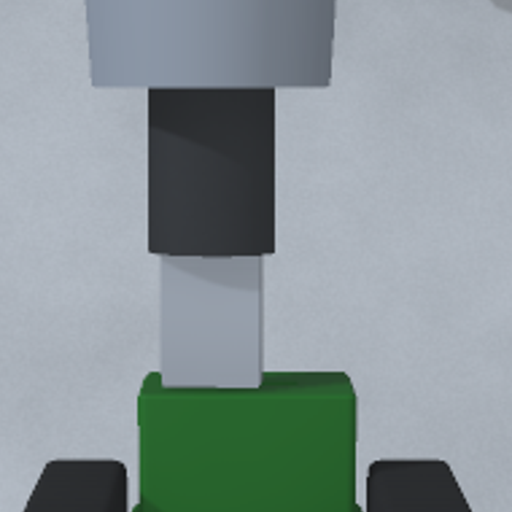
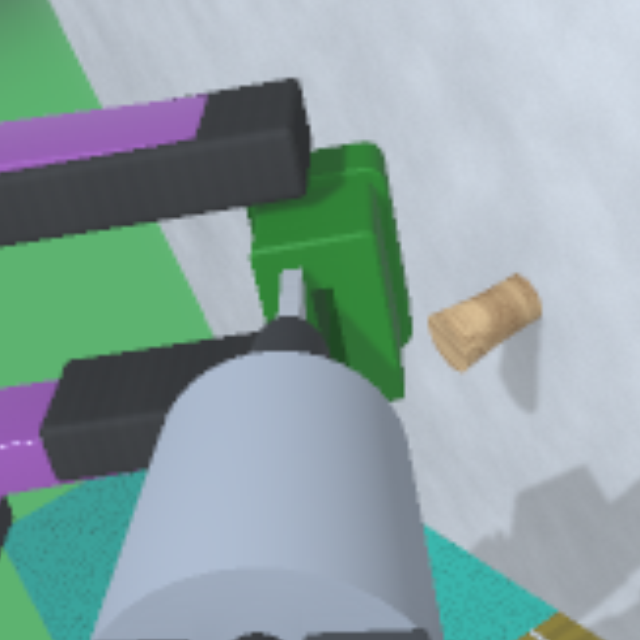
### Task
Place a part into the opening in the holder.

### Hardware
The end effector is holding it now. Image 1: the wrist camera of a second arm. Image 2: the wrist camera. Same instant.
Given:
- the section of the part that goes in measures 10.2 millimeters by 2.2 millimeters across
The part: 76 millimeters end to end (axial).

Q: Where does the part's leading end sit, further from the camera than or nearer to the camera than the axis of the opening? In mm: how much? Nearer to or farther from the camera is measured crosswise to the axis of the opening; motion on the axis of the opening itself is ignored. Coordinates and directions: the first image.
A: nearer, 3.1 mm
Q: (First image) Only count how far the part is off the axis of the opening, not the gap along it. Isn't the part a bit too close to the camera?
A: Yes
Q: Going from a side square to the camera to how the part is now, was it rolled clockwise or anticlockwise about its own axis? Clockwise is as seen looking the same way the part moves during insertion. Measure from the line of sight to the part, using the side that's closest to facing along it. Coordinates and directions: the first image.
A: clockwise
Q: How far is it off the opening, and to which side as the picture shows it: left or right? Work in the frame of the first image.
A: 3.6 mm to the left
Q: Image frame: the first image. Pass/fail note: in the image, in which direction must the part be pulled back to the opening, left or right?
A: Right
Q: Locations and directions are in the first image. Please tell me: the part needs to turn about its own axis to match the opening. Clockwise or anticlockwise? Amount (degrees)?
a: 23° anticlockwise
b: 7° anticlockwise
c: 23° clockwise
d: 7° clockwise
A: b
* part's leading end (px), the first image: [211, 385]
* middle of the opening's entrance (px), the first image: [247, 383]
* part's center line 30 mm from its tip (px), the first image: [211, 89]
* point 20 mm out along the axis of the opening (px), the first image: [247, 190]
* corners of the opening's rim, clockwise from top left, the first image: [197, 380], [297, 380], [297, 385], [196, 385]
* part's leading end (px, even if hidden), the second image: [295, 307]
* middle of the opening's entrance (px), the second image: [330, 329]
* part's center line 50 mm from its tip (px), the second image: [274, 610]
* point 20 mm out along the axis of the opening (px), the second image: [328, 427]
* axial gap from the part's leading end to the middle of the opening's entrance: 0.3 mm
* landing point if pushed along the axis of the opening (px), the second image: [296, 306]
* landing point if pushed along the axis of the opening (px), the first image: [211, 388]
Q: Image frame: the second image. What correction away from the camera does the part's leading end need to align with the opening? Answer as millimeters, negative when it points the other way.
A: 2.8
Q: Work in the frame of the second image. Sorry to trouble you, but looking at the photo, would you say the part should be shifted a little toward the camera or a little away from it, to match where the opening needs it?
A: away
